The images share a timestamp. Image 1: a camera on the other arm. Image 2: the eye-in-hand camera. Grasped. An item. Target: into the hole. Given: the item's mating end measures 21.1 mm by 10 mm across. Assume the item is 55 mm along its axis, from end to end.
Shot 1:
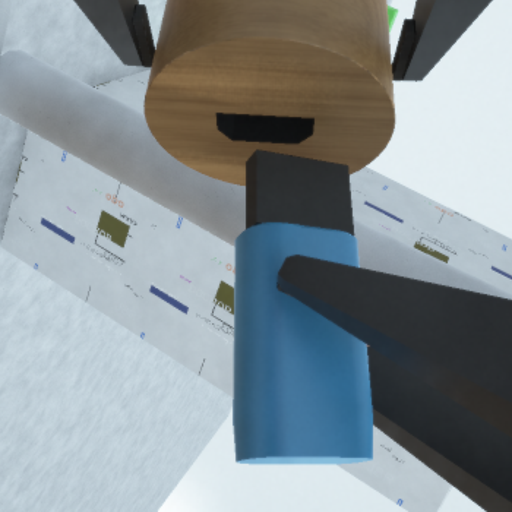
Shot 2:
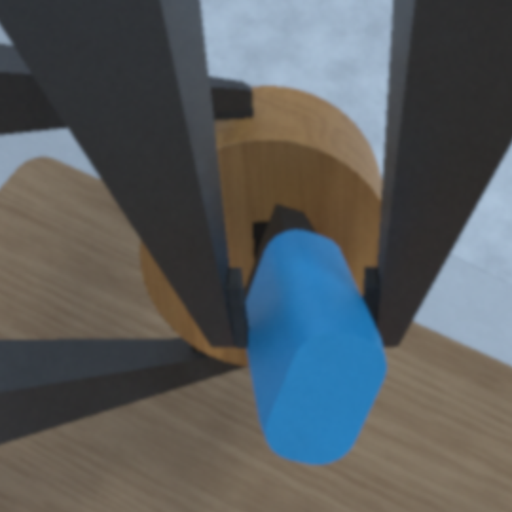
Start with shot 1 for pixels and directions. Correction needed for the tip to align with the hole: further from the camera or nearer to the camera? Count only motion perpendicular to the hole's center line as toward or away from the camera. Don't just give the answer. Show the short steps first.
Shot 1: tip at (293, 166), hole at (265, 129)
Shot 2: tip at (281, 257), hole at (278, 266)
Let g be the gap along the axis, d the offset away from shot 1's camera, and s the offset to the right in shot 1
s ≈ 6.7 mm
In shot 1 it looks 7.4 mm out along the axis: 0.81 g + 0.58 d - 0.02 s = 7.4
In shot 2 it looks 0.6 mm across the axis (right is positive): 1.0 d - 0.03 s = 0.6
Solving: g = 8.7 mm, d = 0.8 mm
Final answer: nearer
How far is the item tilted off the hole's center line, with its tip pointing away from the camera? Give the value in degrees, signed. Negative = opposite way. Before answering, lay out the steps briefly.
If it were straight, the item would be seen about 57° from end-on
It's seen about 64° from end-on
Its rear end leans 64 - 57 = 7° further from the camera, so its tip points nearer to the camera
Final answer: -7
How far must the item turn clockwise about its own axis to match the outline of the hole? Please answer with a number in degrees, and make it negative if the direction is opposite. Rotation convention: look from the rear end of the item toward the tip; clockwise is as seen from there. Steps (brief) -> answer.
Across its tip, its midline runs from (247, 158) to (337, 174)
Matched to the hole, that would run from (244, 167) to (342, 166)
So it's rolled about 22° clockwise
Final answer: -22
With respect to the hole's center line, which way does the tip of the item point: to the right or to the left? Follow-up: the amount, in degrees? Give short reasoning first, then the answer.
Tip at (293, 166)
50 mm back along its center line: (303, 428)
If it were straight, that would be at (282, 421)
The difference has a component of 22.8 px to the right
At about 5.89 px/mm, that's 22.8 / 5.89 = 3.9 mm
Its rear end leans asin(3.9 / 50) = 4° that way, so its tip points to the left
Final answer: 4 deg left
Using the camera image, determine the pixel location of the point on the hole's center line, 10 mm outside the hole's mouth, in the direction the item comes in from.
(262, 167)
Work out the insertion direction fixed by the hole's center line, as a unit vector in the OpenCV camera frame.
[0.05, -0.76, 0.65]
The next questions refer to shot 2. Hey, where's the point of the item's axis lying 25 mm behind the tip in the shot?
(298, 312)
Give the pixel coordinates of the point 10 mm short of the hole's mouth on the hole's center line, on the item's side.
(277, 289)
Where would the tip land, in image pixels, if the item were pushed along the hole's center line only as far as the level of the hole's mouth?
(281, 238)
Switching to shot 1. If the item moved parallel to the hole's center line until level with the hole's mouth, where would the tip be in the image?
(295, 133)
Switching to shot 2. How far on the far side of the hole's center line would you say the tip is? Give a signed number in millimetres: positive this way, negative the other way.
-6.7
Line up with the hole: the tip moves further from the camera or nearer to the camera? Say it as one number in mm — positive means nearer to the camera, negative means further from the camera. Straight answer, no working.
-6.7
